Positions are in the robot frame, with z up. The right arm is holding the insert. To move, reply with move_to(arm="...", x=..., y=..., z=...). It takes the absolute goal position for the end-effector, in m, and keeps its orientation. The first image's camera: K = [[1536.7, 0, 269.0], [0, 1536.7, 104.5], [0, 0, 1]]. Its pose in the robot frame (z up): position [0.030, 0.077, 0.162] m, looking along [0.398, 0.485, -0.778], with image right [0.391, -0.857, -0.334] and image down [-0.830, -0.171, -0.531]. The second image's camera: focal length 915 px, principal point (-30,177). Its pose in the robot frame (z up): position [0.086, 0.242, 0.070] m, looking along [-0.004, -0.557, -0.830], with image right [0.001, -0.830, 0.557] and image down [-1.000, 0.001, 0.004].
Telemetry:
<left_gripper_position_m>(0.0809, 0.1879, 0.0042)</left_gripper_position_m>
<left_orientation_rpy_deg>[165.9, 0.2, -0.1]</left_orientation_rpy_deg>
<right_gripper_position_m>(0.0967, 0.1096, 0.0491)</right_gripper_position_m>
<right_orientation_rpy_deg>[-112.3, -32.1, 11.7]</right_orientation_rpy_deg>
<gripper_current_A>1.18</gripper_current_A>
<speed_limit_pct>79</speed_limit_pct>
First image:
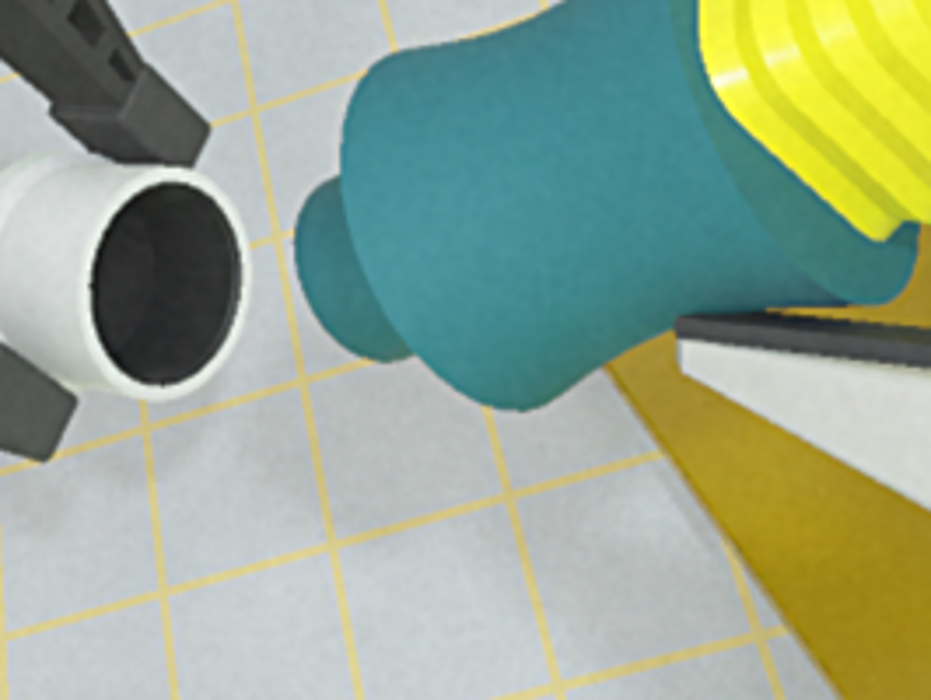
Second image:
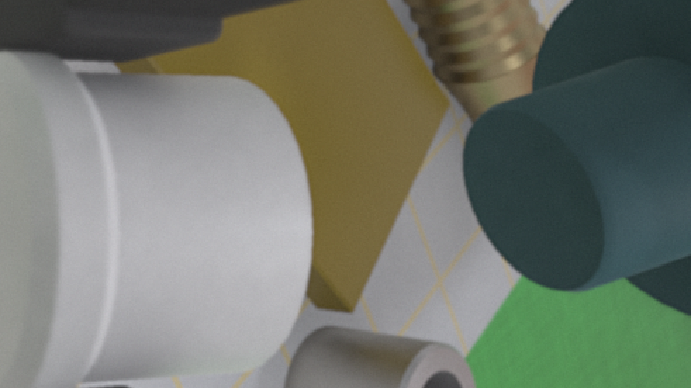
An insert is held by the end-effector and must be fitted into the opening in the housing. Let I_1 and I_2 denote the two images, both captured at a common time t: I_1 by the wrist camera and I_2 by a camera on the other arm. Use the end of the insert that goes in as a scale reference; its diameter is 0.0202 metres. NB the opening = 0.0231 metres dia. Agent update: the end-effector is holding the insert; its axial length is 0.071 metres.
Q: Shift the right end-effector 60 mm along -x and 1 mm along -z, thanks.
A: move_to(arm="right", x=0.0367, y=0.1096, z=0.0481)

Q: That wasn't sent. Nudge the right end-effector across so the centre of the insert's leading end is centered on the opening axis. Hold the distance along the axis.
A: move_to(arm="right", x=0.0945, y=0.1083, z=0.0451)
